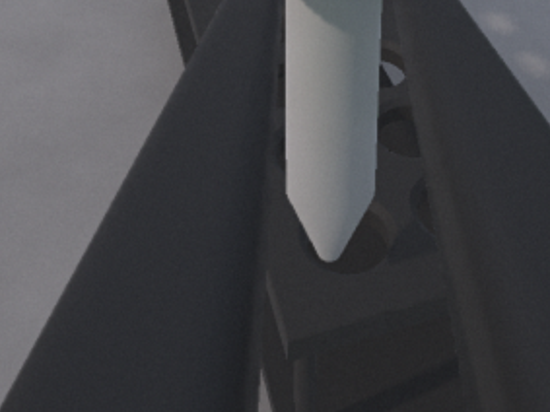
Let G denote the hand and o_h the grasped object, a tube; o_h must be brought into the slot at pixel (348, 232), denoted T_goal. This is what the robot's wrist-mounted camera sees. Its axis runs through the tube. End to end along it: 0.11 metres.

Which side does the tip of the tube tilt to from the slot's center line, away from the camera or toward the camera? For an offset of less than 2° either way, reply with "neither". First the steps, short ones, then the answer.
Tip at (329, 253)
50 mm back along its center line: (332, 48)
If it were straight, that would be at (333, 76)
The difference has a component of 32.9 px away from the camera
At about 3.3 px/mm, that's 32.9 / 3.3 = 10.0 mm
Its tail end leans asin(10.0 / 50) = 12° that way, so its tip points toward the camera
=> toward

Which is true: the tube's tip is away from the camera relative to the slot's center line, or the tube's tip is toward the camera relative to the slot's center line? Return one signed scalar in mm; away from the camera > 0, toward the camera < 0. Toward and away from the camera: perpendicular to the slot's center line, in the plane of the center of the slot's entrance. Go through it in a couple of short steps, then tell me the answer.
Tip at (329, 253), slot at (348, 232)
Gap along the axis ≈ 8.5 mm
Pushed straight in, it lands at (328, 279)
Its miss has a component of 47.0 px toward the camera
Scale that way ≈ 3.68 px/mm
Offset = 47.0 / 3.68 = 12.8 mm
=> -12.8
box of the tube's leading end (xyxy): [318, 246, 340, 261]
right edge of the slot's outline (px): (390, 234)
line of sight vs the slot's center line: 39°
